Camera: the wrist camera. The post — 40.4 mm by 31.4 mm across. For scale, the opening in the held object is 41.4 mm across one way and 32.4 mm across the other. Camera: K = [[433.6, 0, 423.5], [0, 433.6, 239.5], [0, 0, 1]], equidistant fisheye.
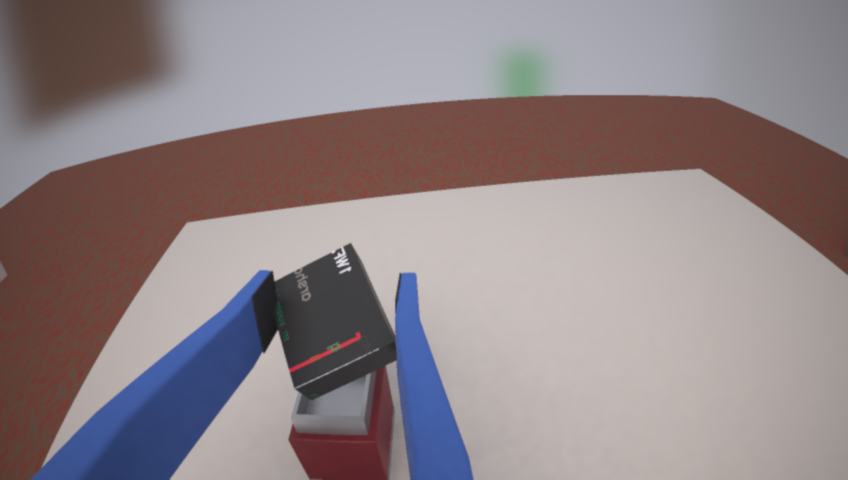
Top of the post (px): (334, 383)
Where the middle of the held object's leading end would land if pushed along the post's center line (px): (354, 390)
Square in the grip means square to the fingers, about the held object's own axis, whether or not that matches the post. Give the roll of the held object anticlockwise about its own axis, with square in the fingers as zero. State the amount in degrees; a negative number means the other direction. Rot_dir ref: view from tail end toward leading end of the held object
25
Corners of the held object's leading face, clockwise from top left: (283, 301), (362, 261), (405, 356), (312, 400)
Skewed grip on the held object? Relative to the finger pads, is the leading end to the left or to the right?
Right
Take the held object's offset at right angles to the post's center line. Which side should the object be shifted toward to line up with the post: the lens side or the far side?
the far side
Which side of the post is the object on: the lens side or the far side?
the lens side
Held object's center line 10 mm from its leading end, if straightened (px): (333, 306)
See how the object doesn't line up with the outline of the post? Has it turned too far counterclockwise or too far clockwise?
counterclockwise
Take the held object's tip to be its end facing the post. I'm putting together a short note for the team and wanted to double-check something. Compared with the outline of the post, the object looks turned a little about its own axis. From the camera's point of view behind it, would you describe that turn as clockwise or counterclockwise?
Counterclockwise
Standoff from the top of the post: 36.9 mm
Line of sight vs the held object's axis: 34°
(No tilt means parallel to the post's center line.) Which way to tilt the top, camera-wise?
Away from the camera.
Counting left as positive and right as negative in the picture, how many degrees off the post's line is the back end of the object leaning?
16°
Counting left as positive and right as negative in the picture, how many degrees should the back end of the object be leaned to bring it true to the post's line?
-16°
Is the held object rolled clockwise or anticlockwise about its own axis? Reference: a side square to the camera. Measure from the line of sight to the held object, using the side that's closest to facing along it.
Clockwise
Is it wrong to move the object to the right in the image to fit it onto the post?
Yes
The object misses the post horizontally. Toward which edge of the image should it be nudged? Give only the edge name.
left
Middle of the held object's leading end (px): (338, 327)
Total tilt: 24°
